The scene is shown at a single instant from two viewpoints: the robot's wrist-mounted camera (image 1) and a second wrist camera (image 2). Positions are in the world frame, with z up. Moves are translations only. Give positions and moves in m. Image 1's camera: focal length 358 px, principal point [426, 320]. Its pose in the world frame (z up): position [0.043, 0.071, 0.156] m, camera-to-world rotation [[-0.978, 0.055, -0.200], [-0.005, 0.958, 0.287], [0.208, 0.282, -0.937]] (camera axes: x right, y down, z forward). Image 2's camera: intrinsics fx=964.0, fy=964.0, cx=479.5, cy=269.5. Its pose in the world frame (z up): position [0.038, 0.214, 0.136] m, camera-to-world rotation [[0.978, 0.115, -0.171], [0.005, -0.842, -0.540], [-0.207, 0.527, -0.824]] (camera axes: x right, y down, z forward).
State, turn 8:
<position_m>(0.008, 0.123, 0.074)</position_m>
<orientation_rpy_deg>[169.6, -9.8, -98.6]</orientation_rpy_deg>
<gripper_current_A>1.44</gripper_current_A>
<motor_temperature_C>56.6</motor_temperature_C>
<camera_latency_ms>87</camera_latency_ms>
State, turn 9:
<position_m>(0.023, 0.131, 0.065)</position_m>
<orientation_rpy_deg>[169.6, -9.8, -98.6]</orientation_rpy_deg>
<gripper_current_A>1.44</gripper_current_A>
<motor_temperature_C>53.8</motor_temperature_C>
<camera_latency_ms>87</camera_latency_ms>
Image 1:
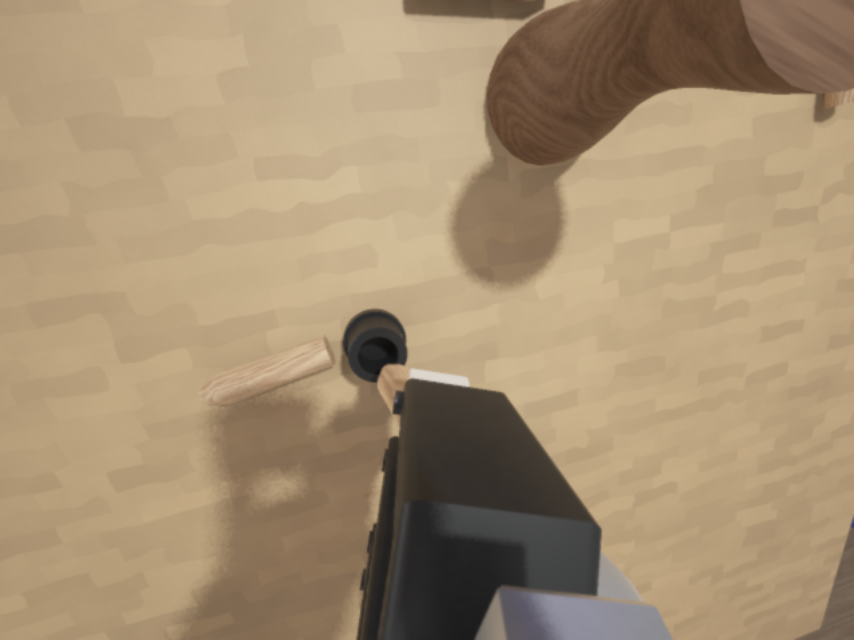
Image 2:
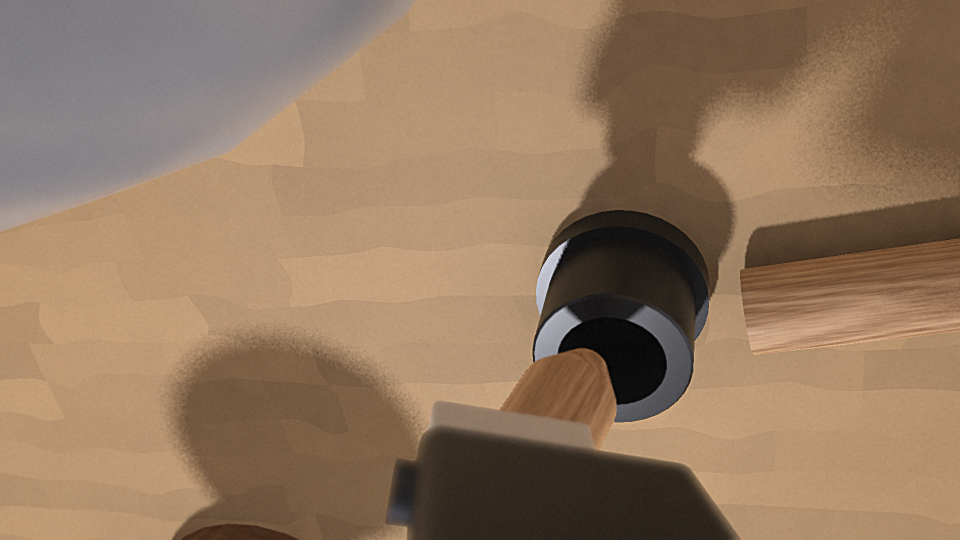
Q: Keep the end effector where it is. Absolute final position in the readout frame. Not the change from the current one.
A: (0.023, 0.131, 0.065)

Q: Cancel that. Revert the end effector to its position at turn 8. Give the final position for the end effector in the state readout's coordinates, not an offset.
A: (0.008, 0.123, 0.074)

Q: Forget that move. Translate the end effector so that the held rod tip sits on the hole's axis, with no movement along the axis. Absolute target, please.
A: (0.026, 0.127, 0.065)
